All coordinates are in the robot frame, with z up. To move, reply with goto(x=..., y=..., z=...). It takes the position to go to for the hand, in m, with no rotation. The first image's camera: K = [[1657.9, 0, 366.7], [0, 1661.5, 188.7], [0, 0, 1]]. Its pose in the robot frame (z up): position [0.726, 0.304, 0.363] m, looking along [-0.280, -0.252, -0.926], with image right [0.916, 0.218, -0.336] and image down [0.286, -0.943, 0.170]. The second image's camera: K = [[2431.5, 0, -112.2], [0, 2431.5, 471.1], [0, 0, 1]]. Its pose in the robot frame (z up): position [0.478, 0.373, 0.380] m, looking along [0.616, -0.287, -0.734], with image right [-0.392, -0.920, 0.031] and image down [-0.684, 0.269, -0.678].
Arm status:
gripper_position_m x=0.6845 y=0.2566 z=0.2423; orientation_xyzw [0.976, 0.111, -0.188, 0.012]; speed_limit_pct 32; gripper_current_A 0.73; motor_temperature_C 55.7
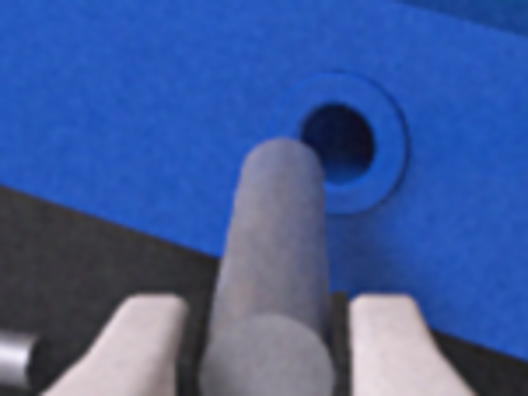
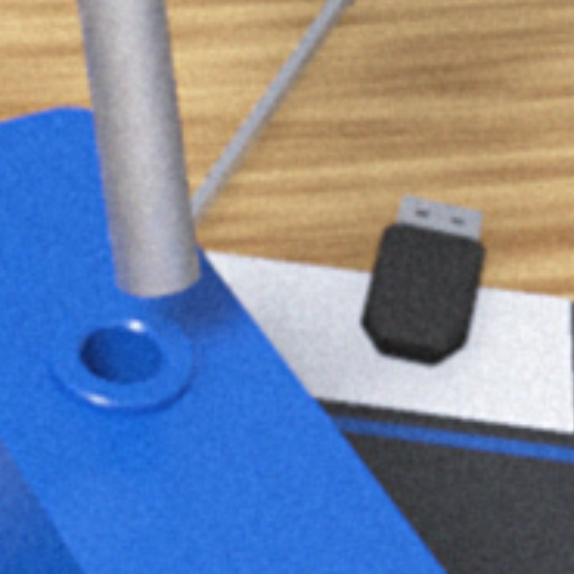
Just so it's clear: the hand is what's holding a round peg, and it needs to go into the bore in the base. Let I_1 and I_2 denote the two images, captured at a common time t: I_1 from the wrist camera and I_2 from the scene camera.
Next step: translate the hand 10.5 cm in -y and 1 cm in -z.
goto(x=0.6845, y=0.1516, z=0.2323)
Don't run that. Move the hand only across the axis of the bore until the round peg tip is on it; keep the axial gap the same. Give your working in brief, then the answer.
Now at x=0.6845 y=0.2566 z=0.2423
Move by x=0.0014 y=0.0027 z=0.0000
x: 0.6845 + 0.0014 = 0.6859
y: 0.2566 + 0.0027 = 0.2593
z: 0.2423 + 0.0000 = 0.2423
Final answer: goto(x=0.6859, y=0.2593, z=0.2423)
